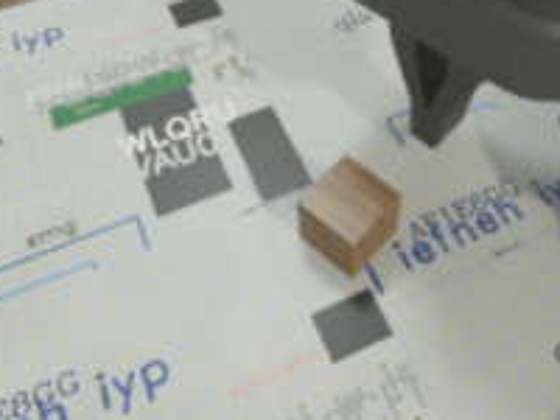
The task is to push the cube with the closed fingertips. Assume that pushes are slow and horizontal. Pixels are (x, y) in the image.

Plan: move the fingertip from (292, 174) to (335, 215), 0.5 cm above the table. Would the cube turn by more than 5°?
No.
